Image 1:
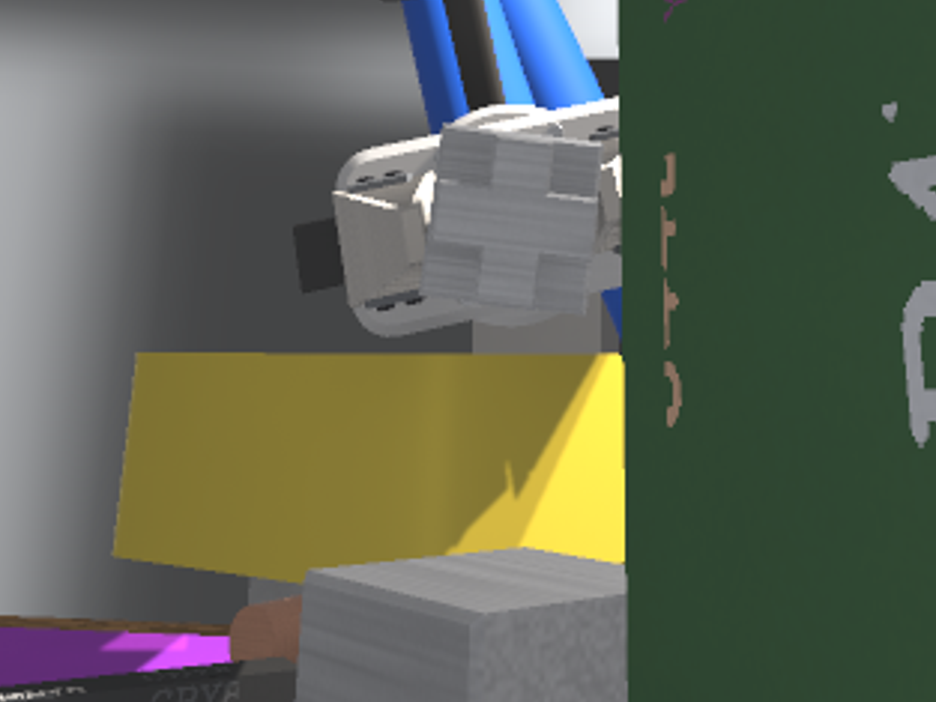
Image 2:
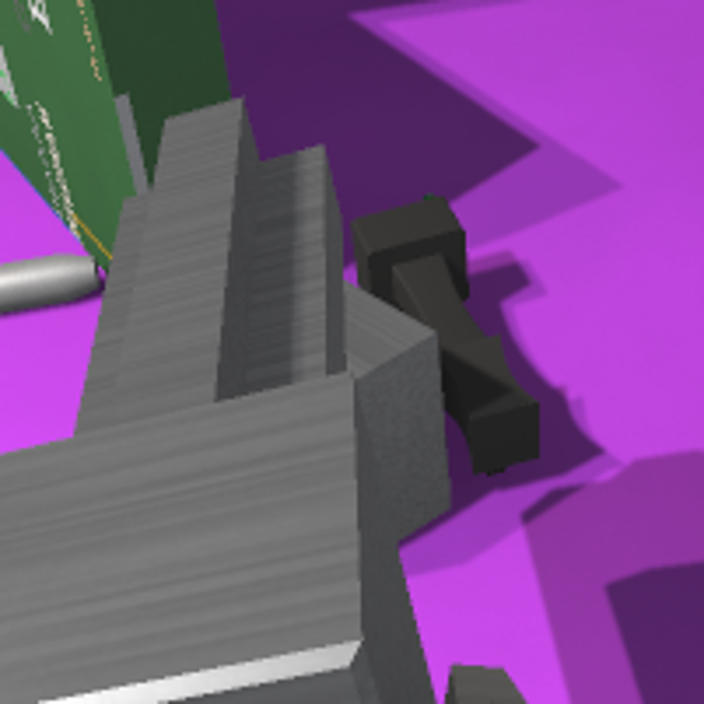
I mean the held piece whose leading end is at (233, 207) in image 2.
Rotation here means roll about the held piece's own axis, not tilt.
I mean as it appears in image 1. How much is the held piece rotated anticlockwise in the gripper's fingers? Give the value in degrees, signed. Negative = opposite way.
-18

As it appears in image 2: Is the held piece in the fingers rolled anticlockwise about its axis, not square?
Yes

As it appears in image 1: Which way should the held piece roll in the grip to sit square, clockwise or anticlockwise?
Anticlockwise

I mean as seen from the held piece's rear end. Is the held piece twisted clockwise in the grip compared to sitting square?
No
